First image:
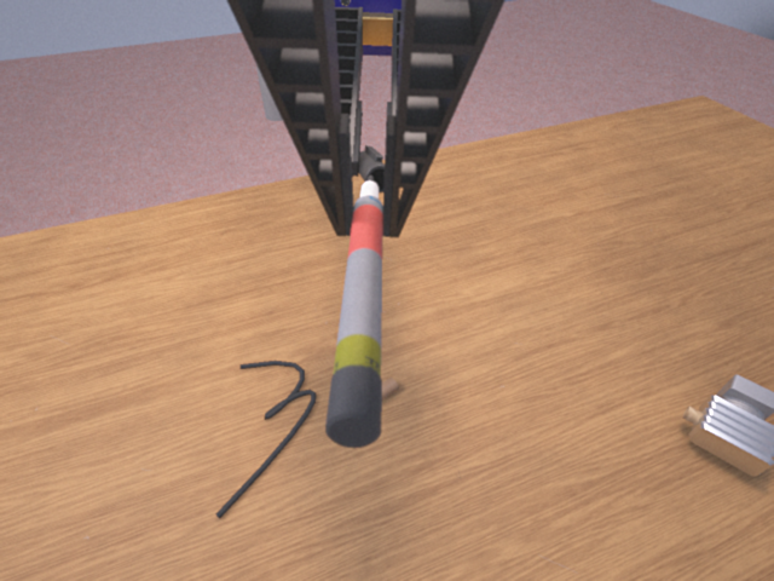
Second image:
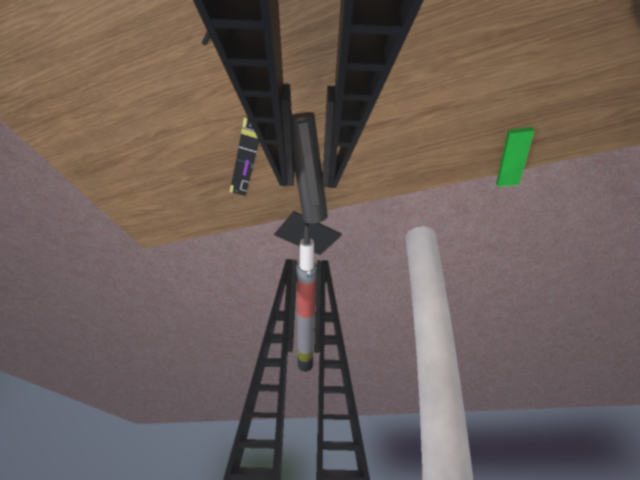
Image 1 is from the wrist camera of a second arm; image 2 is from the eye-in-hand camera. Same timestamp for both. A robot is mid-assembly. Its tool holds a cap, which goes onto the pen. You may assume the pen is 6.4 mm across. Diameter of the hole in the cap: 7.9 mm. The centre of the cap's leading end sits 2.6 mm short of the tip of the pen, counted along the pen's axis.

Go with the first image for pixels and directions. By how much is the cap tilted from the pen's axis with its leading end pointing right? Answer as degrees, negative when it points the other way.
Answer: 9

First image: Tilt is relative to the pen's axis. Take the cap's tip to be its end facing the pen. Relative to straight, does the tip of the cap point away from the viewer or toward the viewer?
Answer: toward

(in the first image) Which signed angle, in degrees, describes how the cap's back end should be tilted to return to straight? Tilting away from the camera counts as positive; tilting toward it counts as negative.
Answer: -13°

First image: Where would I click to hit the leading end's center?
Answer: (379, 179)

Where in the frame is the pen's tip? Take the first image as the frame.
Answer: (370, 178)

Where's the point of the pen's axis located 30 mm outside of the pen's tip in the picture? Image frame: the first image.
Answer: (372, 149)

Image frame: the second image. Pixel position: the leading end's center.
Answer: (315, 218)

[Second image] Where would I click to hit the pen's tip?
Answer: (307, 224)

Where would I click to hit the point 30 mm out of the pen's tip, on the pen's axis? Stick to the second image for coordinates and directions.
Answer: (308, 160)

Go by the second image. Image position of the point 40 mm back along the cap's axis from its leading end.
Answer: (300, 118)

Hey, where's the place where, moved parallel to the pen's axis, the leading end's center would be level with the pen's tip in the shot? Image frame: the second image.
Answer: (315, 223)

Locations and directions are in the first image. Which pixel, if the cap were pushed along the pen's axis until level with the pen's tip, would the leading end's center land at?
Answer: (379, 182)

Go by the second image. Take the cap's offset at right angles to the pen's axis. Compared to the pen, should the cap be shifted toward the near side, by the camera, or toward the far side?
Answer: Toward the near side, 1.4 mm.

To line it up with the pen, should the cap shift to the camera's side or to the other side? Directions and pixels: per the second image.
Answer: the camera's side

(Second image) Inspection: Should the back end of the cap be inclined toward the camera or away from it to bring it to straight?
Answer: The back end should be inclined 13° toward the camera.
